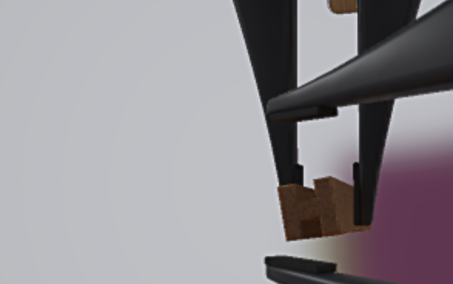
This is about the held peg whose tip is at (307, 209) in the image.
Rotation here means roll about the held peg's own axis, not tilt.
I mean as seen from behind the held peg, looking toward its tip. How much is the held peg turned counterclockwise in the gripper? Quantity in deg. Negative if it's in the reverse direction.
-10

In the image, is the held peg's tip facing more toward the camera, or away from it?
toward

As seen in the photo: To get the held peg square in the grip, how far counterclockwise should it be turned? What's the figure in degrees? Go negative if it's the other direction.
-10
